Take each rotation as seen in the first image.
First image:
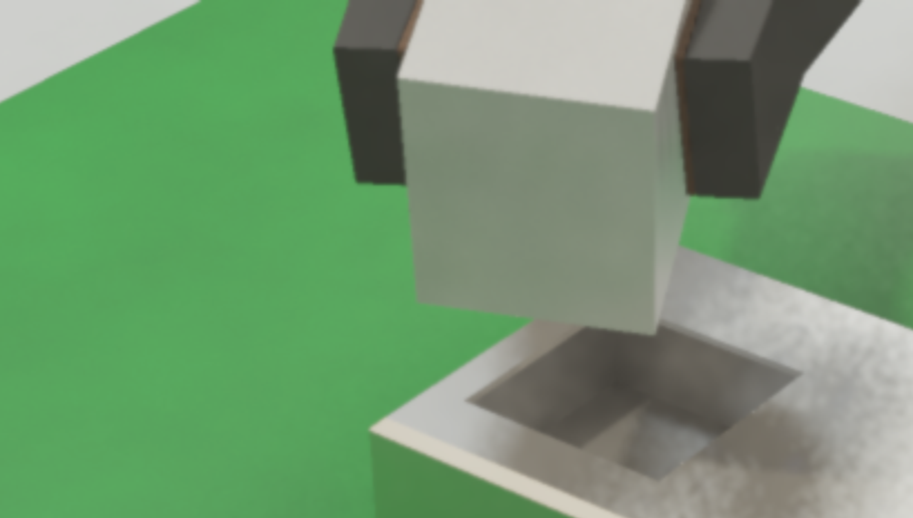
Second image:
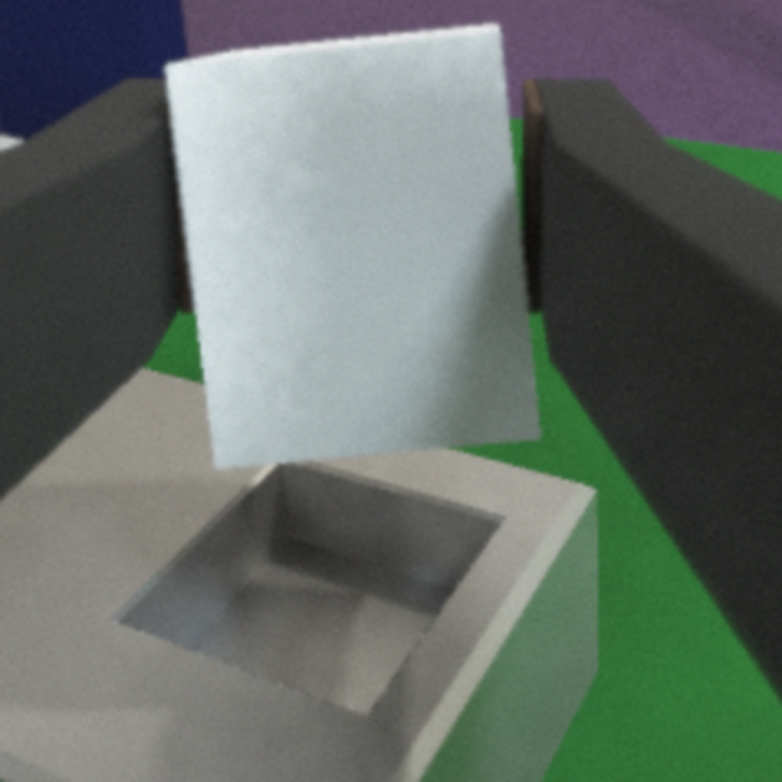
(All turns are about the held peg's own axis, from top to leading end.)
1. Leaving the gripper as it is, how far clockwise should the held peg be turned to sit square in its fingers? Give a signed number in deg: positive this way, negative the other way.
-1
